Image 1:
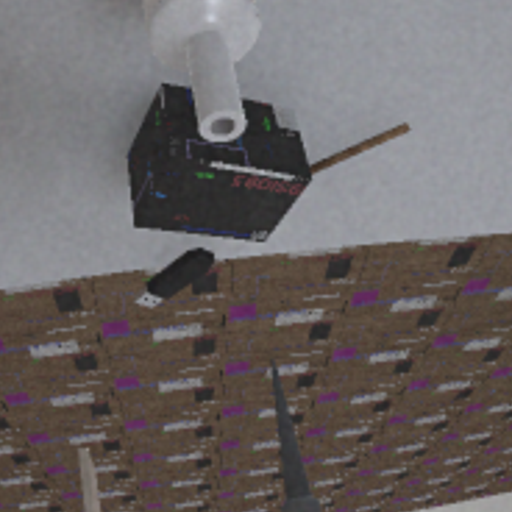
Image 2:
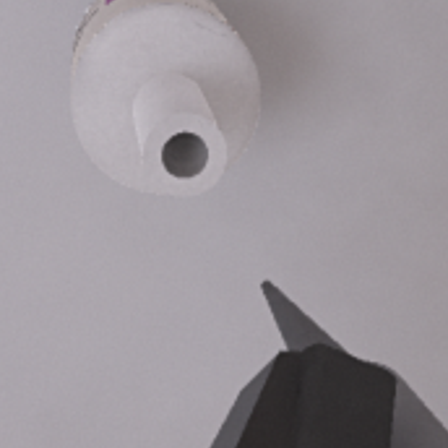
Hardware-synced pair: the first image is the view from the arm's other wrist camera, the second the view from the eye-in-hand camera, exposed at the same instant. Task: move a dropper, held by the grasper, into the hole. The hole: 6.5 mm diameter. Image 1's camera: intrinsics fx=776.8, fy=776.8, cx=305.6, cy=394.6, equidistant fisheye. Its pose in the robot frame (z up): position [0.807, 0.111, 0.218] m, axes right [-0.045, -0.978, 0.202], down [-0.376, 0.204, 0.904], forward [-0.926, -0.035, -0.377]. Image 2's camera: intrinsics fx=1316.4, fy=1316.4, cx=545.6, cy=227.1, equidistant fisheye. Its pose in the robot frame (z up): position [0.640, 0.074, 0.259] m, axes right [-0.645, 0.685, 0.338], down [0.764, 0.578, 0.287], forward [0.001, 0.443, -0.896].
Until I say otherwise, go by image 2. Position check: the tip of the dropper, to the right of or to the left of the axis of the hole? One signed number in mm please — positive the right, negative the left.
2.4
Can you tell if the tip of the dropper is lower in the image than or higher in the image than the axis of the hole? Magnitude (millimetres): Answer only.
higher, 3.2 mm
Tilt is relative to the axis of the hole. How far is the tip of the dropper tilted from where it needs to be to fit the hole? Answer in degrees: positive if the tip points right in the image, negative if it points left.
-3.5°
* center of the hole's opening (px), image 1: (222, 126)
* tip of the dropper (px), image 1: (272, 360)
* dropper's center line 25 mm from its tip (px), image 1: (294, 476)
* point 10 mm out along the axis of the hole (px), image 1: (228, 156)
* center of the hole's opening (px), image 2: (184, 155)
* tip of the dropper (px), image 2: (266, 285)
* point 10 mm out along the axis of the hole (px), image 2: (191, 173)
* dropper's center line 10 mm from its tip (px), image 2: (290, 320)
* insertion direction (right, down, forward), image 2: [-0.34, -0.29, 0.90]
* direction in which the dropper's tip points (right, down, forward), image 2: [-0.39, -0.24, 0.89]
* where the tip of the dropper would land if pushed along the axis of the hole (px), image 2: (200, 130)
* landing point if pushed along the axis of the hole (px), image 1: (226, 136)
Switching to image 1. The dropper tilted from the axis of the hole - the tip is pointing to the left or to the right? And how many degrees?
right, 1.0 degrees
